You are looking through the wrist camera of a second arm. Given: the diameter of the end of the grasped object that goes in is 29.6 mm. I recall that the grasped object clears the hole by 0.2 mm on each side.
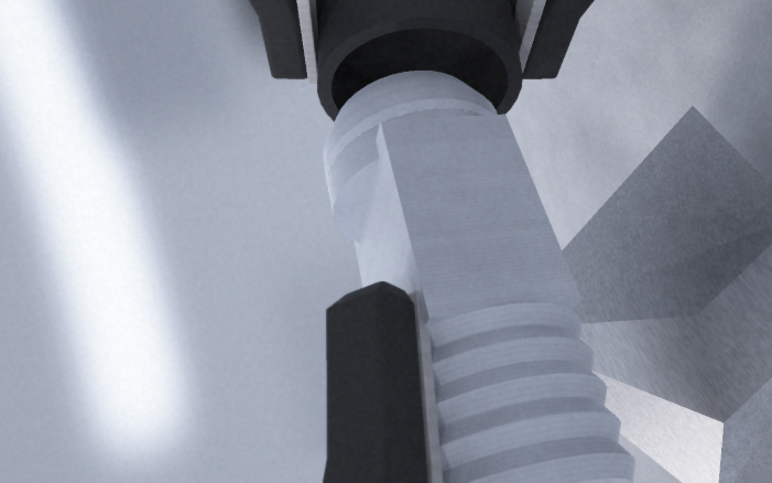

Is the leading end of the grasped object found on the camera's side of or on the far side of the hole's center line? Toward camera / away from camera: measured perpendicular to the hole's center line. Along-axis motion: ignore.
far side

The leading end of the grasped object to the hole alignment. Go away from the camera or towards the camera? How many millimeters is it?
2 mm towards

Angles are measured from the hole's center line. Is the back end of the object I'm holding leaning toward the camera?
Yes.

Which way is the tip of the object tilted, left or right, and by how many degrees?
Left, 10 degrees

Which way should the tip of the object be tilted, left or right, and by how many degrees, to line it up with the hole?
Right, 10 degrees
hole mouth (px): [419, 90]
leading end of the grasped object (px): [405, 121]
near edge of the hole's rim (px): [417, 28]
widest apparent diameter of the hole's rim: 177 px
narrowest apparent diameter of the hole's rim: 111 px
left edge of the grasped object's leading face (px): [334, 135]
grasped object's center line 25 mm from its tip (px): [441, 249]
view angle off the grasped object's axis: 52°
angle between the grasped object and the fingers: 9°
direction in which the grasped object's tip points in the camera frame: [-0.19, -0.79, 0.58]
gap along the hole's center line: 5 mm
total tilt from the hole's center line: 11°
